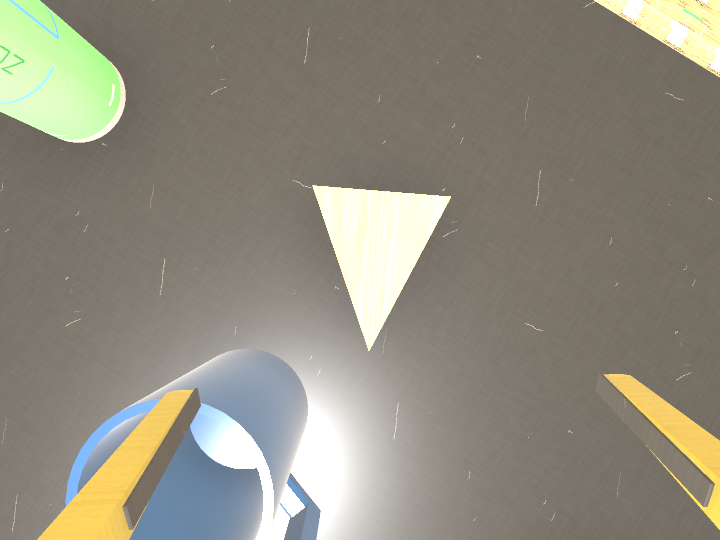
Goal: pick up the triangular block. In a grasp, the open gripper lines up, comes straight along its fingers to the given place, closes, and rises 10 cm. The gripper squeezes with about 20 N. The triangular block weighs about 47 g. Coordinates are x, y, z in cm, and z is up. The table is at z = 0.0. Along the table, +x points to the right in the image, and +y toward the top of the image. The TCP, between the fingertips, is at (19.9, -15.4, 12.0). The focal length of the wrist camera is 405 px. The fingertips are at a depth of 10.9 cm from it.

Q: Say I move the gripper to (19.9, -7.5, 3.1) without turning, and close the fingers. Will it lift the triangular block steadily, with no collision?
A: No.
